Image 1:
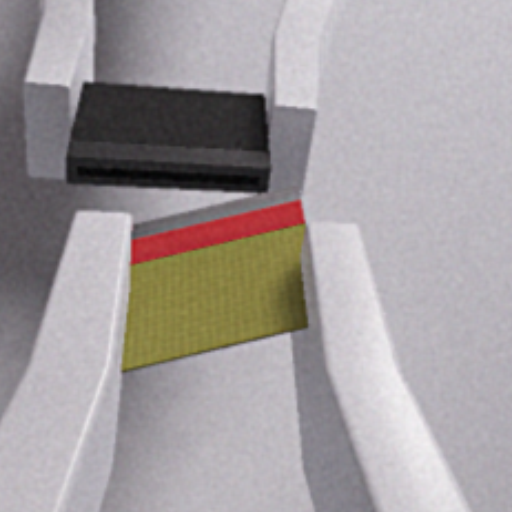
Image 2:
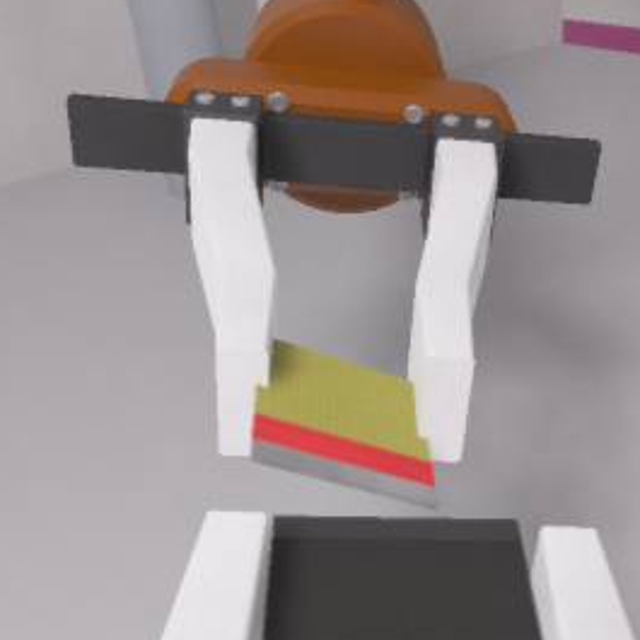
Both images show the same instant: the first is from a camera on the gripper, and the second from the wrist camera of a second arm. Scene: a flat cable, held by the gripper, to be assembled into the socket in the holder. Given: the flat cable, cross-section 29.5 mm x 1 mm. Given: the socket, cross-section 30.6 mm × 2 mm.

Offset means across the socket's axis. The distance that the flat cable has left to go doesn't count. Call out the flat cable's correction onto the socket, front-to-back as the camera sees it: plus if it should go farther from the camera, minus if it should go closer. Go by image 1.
+1.0 mm
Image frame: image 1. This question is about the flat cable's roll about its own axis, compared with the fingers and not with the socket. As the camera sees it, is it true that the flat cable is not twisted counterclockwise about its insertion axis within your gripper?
No
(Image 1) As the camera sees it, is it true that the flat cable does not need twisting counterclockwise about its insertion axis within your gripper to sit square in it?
Yes
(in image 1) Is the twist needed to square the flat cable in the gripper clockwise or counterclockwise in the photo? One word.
clockwise
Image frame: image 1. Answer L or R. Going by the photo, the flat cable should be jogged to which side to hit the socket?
L
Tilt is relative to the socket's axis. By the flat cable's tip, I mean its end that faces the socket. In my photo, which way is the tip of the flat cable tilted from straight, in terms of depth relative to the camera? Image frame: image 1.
Away from the camera
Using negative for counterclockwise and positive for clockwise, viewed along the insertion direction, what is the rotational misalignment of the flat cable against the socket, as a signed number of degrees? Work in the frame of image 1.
-19°
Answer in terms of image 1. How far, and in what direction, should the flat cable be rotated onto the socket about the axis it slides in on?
19 degrees clockwise
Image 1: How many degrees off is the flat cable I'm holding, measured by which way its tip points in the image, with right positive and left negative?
-2°
